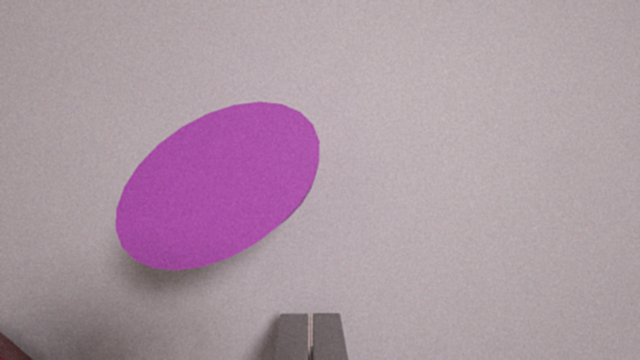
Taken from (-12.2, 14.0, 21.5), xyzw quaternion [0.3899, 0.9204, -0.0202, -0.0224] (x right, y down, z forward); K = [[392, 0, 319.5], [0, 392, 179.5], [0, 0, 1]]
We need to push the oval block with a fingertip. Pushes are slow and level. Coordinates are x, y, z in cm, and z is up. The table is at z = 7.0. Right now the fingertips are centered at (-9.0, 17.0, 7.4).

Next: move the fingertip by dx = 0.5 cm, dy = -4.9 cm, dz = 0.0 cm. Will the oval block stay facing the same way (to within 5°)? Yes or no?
No

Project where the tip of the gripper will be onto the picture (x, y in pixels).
(201, 238)

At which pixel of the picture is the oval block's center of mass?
(235, 187)

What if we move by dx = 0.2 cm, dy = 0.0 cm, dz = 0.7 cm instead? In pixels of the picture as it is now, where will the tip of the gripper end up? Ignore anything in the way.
(305, 336)
